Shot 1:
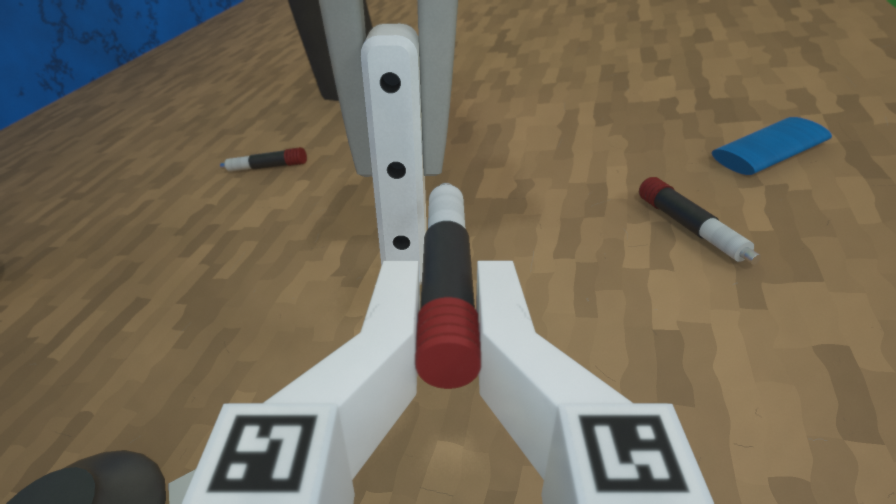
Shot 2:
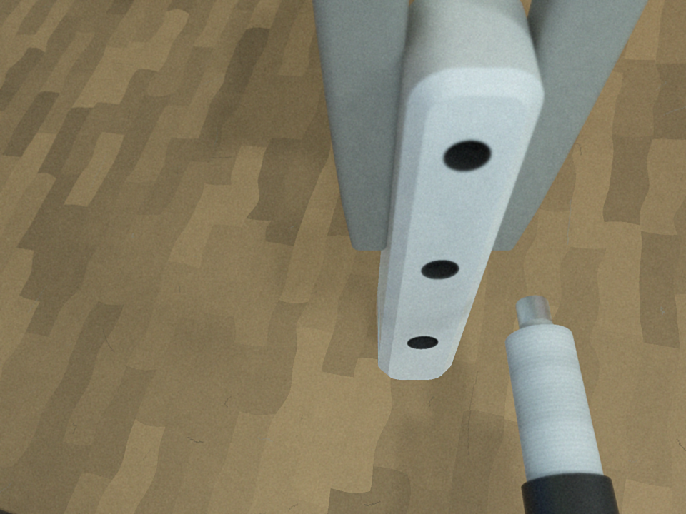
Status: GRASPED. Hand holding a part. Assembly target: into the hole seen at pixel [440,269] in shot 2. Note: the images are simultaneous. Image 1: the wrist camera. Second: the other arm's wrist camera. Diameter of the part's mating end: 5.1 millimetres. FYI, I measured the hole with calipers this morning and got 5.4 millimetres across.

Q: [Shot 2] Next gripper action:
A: Shift the part 13 mm left and 9 mm closer to the camera. Then push it straight in.
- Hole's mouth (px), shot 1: (396, 170)
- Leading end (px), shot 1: (446, 190)
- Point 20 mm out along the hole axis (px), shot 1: (390, 203)
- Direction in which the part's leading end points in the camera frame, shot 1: [-0.01, -0.56, 0.83]
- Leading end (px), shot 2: (531, 302)
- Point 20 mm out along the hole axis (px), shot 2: (451, 392)
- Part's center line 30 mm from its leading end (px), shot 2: (568, 497)
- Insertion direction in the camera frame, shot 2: [0.00, -0.84, 0.54]
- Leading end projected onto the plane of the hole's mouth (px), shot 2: (528, 286)
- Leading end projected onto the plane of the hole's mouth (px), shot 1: (446, 185)
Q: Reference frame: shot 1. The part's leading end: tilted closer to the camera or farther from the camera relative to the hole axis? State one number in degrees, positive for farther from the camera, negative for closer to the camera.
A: 1
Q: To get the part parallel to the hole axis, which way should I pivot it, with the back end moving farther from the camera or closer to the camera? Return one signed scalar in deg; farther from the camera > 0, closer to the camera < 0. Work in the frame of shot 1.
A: 1
